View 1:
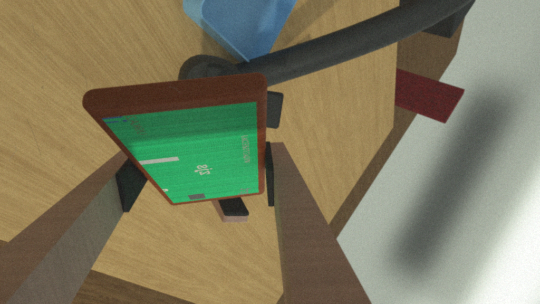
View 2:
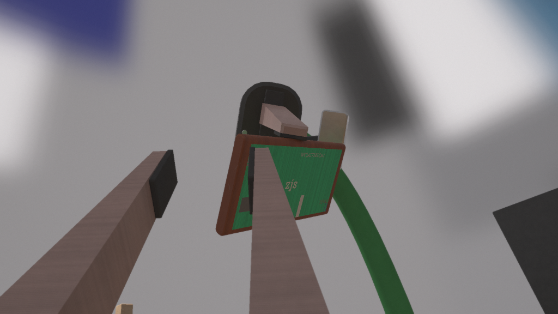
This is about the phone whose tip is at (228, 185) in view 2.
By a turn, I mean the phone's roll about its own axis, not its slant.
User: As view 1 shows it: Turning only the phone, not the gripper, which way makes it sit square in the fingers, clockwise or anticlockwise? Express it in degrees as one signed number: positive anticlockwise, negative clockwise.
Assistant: -5
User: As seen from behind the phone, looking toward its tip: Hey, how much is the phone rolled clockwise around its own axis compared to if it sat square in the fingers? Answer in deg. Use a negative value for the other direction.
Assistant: -5
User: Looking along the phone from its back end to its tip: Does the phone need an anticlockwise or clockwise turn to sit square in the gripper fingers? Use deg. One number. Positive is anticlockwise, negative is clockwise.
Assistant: -5
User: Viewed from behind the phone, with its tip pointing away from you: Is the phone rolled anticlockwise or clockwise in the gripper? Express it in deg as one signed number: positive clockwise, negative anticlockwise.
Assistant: -5
